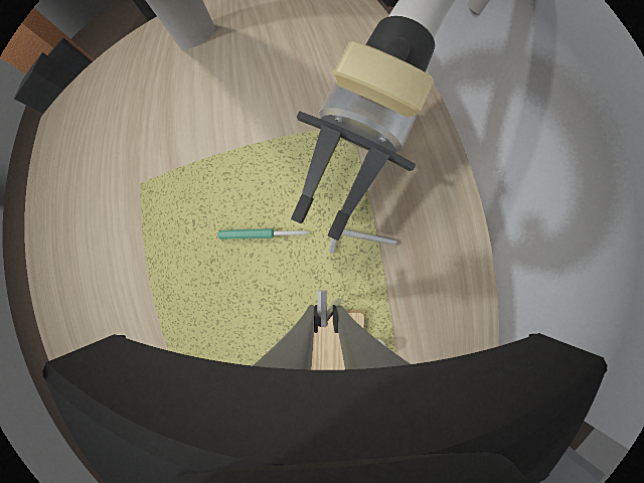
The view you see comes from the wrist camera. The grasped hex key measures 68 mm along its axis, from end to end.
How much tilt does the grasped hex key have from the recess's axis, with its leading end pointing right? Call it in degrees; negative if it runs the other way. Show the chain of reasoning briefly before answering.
Leading end at (338, 301)
50 mm back along its center line: (326, 315)
If it were straight, that would be at (343, 315)
The difference has a component of 16.4 px left
At about 1.29 px/mm, that's 16.4 / 1.29 = 12.7 mm
Its back end leans asin(12.7 / 50) = 15° that way, so its leading end points right
Answer: 15
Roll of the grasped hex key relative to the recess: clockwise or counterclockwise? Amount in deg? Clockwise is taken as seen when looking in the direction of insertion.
Hard to tell from this view: somewhere between 24 degrees clockwise and 12 degrees counterclockwise. A closer look or another angle would help.
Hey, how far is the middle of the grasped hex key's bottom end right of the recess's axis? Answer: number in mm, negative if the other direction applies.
17.1
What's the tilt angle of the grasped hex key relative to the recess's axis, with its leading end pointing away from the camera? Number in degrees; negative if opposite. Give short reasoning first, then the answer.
Leading end at (338, 301)
50 mm back along its center line: (326, 315)
If it were straight, that would be at (343, 315)
The difference has a component of 2.7 px closer to the camera
At about 1.21 px/mm, that's 2.7 / 1.21 = 2.2 mm
Its back end leans asin(2.2 / 50) = 3° that way, so its leading end points farther from the camera
Answer: 3
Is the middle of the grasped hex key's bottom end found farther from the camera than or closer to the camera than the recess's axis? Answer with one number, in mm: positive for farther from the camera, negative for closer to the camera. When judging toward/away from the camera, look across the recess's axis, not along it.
-22.9
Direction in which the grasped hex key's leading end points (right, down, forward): [0.25, 0.02, 0.97]
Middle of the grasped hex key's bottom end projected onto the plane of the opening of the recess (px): (338, 300)
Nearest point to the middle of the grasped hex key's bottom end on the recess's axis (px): (325, 325)
